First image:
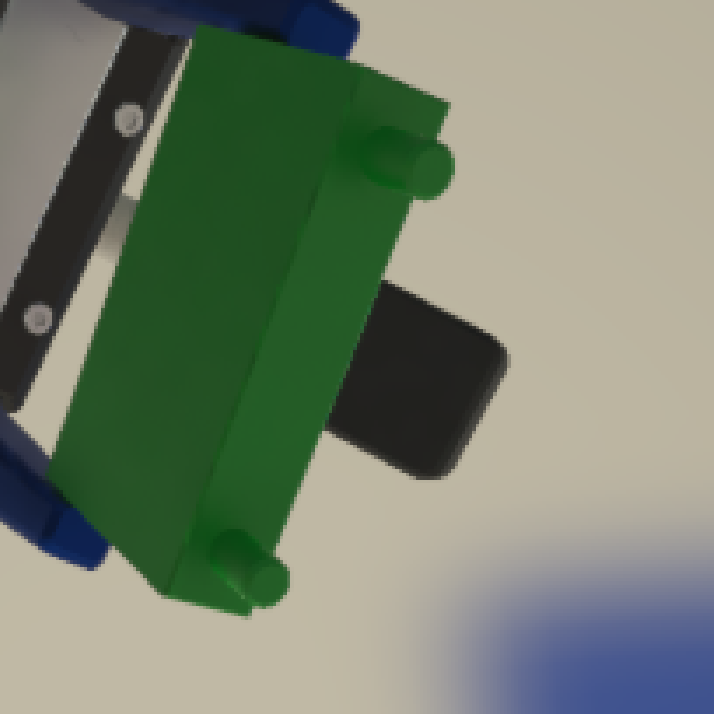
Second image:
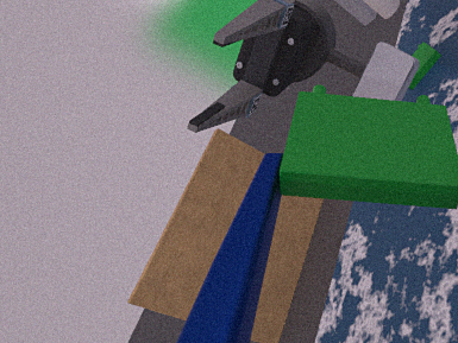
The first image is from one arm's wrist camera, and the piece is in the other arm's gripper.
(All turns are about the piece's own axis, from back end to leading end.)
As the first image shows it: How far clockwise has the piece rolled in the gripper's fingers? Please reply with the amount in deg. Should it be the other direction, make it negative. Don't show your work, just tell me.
-6.7
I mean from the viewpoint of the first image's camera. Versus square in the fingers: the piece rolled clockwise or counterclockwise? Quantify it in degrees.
6.7° counterclockwise
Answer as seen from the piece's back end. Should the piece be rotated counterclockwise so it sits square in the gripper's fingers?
Yes
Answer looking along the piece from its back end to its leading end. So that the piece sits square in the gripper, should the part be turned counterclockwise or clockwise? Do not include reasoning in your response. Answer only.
Counterclockwise
